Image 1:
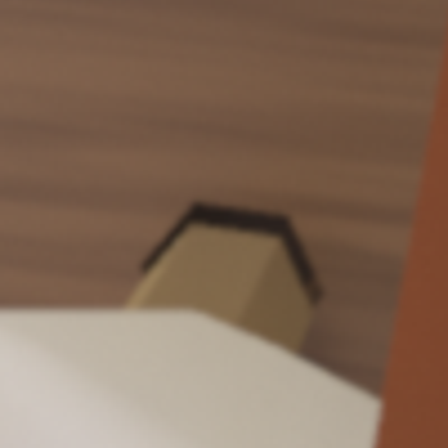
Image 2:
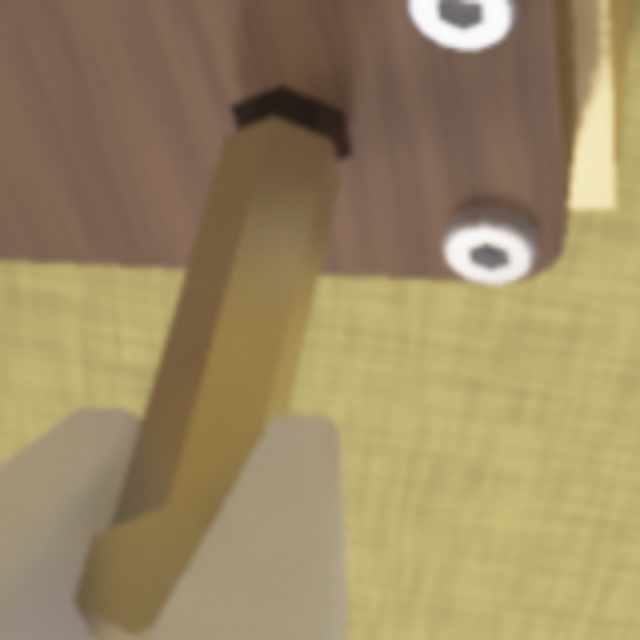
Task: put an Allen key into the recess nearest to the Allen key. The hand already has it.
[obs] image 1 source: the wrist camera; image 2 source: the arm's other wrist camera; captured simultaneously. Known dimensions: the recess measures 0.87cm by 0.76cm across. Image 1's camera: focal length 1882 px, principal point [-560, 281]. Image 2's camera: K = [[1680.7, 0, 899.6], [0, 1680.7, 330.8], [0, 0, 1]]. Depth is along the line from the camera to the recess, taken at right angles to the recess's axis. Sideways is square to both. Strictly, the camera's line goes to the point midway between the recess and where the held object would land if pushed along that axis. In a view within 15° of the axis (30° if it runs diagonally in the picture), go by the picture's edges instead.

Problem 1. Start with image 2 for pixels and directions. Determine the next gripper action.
It's lined up and straight, so guide it straight in.
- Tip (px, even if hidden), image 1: [226, 295]
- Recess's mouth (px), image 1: [230, 279]
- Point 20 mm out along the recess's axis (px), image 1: [151, 426]
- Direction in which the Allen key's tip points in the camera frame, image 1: [0.50, -0.31, 0.81]
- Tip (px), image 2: [285, 154]
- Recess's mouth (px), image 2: [292, 130]
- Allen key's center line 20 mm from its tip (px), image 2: [223, 390]
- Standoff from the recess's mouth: 2 mm
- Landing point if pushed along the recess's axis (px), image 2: [292, 128]
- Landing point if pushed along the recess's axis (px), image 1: [234, 280]
